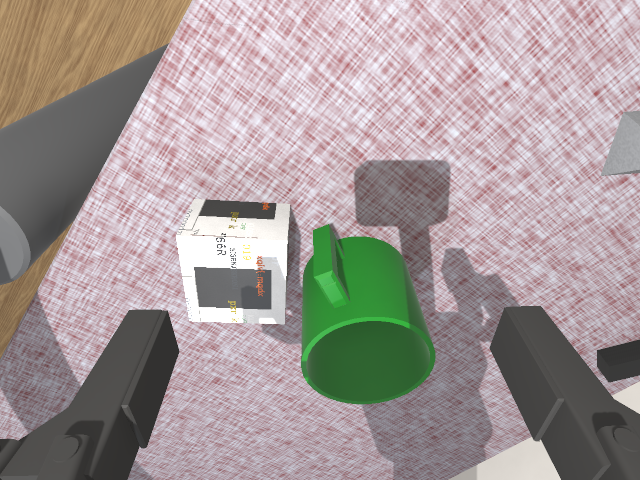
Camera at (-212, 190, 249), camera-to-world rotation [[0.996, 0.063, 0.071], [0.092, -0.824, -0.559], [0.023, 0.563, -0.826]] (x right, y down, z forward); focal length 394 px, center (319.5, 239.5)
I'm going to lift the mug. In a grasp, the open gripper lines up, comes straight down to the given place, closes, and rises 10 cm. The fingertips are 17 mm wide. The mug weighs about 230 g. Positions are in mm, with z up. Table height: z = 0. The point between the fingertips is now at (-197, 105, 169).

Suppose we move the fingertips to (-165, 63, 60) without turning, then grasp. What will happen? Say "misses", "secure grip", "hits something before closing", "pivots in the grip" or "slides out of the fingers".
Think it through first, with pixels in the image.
Open fingertips: (292, 243) and (452, 242)
Their height above the table: 60 mm
Way in: clear.
Between the pads: nothing. They close 4 mm to the side of it.
Answer: misses

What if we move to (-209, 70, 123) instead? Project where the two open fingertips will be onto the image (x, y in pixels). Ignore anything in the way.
(184, 306) and (401, 304)

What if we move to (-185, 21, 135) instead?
(240, 399) and (434, 396)

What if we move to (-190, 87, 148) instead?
(216, 323) and (476, 320)

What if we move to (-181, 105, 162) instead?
(234, 318) and (539, 315)
